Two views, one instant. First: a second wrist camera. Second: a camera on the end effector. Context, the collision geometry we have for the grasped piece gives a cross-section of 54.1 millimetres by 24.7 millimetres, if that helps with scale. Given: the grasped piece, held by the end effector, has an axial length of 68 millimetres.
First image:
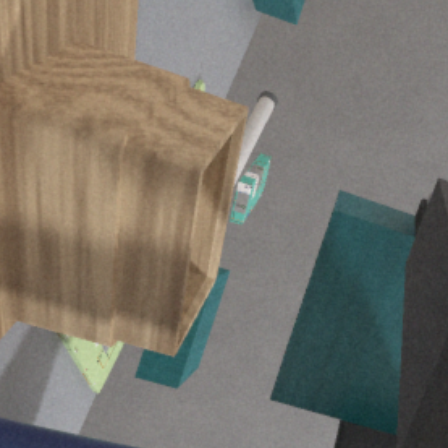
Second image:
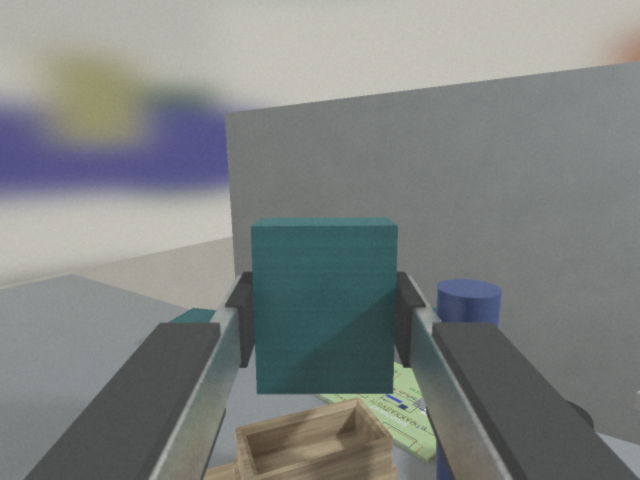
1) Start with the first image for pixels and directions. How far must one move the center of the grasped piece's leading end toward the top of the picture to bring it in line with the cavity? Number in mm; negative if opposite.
+6.8

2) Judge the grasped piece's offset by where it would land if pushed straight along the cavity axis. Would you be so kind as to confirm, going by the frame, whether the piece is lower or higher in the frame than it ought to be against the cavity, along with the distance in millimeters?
Lower, 6.8 mm

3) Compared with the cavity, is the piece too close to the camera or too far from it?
Too close

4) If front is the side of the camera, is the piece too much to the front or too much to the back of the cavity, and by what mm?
Too much to the front, 1.0 mm.

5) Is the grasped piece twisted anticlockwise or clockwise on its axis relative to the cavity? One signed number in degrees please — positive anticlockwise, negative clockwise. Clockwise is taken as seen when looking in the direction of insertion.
-21.1

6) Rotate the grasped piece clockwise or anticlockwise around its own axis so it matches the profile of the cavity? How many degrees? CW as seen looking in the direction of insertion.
anticlockwise, 21.1 degrees

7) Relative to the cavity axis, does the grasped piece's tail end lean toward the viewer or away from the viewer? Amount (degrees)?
away, 1.1 degrees
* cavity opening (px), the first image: [210, 235]
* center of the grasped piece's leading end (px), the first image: [305, 291]
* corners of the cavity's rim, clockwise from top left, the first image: [241, 125], [213, 278], [180, 337], [205, 174]
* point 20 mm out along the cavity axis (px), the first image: [282, 257]
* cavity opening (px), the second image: [312, 433]
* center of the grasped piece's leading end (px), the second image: [324, 378]
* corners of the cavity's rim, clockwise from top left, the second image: [245, 431], [355, 403], [380, 435], [257, 471]
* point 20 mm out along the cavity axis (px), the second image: [311, 392]
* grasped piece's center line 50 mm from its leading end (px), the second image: [324, 264]
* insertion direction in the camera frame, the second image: [0.02, 0.98, 0.19]
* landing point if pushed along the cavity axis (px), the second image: [325, 438]
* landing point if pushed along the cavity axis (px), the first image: [200, 259]

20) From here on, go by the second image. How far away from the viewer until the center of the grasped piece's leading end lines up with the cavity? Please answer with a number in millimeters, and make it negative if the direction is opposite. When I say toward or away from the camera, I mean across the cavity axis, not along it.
+3.5

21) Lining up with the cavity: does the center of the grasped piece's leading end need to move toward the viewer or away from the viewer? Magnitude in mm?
away, 3.5 mm
